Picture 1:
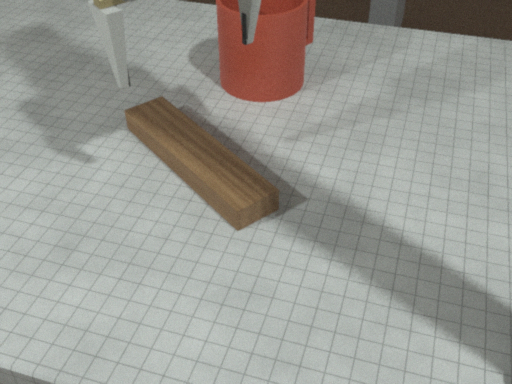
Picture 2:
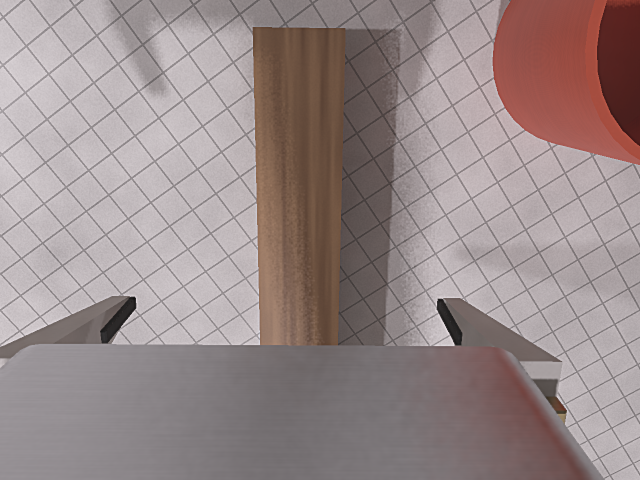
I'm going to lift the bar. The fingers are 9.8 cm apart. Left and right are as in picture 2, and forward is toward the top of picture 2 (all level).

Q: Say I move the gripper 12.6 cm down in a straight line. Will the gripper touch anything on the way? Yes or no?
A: Yes
